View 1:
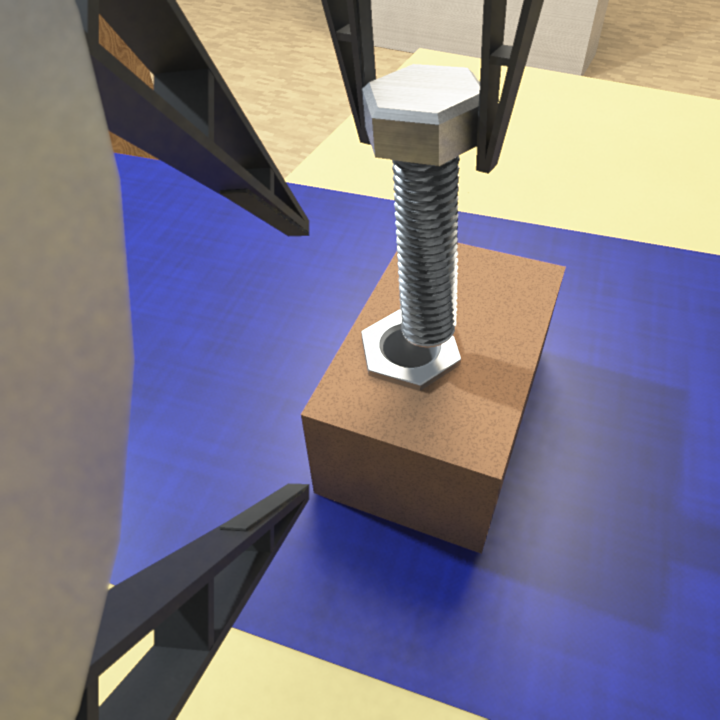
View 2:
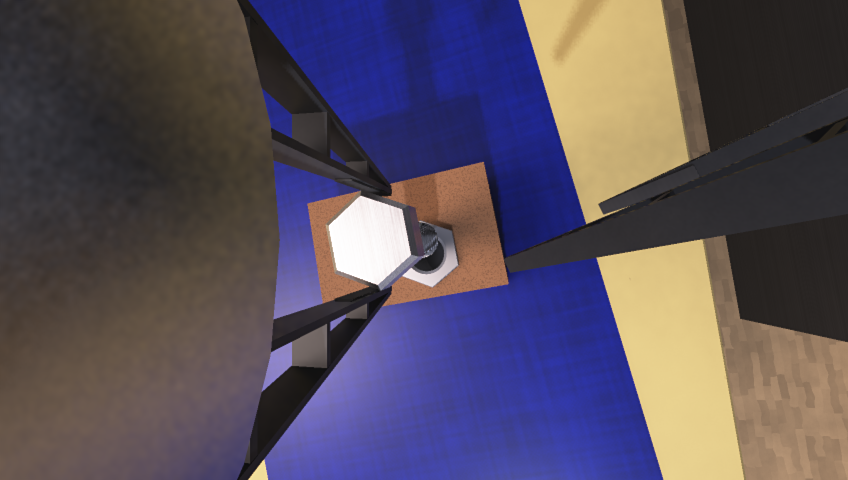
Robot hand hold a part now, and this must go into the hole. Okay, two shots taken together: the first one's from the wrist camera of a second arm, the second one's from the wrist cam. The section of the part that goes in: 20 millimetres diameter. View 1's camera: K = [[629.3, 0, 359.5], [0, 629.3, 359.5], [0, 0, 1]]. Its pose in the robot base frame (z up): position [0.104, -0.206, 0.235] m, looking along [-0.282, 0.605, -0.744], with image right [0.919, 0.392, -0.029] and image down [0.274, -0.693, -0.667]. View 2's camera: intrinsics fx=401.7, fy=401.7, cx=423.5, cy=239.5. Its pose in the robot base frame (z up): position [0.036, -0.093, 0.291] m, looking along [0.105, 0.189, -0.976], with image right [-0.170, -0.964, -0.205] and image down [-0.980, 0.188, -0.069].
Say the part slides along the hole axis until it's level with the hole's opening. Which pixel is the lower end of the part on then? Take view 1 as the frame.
[426, 351]

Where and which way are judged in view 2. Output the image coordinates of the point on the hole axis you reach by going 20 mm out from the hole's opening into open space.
[418, 252]

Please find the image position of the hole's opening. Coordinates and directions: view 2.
[426, 253]

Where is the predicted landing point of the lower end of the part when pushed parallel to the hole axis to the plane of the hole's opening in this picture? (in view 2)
[425, 241]

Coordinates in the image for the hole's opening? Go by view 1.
[410, 344]

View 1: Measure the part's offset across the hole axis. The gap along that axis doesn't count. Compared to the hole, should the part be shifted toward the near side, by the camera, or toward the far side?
Toward the far side, 3 mm.

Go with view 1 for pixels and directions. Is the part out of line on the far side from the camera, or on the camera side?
On the camera side, 3 mm.

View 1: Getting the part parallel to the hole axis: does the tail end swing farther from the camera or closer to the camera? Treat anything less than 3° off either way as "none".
none

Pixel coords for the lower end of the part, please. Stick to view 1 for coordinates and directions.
[428, 329]

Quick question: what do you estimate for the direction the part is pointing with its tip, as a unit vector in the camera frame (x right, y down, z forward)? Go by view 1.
[0.09, 0.69, 0.72]

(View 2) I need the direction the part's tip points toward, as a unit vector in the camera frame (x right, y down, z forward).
[0.20, 0.00, 0.98]

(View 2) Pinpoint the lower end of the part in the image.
[421, 240]

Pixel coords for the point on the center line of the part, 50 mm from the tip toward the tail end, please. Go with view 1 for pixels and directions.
[426, 212]

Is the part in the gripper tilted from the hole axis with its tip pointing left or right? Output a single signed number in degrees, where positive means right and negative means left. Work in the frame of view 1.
3.7

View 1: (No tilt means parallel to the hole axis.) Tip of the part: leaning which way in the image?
Right

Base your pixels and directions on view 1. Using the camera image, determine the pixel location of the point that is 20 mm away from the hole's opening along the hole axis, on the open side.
[411, 306]
